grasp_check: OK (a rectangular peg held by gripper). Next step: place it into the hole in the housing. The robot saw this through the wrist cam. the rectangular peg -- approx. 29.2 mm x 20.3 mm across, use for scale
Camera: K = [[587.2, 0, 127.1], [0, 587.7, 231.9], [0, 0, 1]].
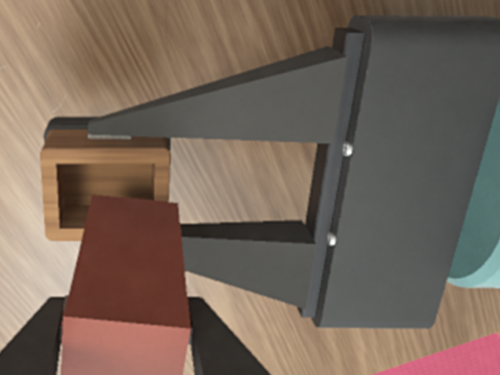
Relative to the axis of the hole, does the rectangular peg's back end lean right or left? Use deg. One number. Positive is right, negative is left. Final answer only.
-2

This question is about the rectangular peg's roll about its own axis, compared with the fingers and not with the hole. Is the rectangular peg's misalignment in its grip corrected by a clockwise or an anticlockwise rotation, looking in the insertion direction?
Anticlockwise

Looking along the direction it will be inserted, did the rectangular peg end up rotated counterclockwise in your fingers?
No

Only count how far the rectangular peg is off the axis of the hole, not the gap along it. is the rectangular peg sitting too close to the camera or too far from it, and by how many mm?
too far from the camera, 8.5 mm

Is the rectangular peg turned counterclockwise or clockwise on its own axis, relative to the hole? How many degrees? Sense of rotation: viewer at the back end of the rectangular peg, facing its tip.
5° clockwise

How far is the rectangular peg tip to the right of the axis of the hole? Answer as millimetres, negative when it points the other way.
9.4

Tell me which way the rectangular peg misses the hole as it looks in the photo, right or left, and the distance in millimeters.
Right, 9.4 millimeters

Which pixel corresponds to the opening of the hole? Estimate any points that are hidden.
(105, 196)

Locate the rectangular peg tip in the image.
(132, 225)

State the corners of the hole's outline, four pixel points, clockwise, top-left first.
(55, 163), (154, 163), (153, 228), (59, 228)

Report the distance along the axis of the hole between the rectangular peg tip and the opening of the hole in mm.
4.3 mm

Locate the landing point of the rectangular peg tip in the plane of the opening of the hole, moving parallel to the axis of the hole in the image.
(132, 220)

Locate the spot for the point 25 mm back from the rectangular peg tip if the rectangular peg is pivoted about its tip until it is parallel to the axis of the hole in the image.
(133, 261)
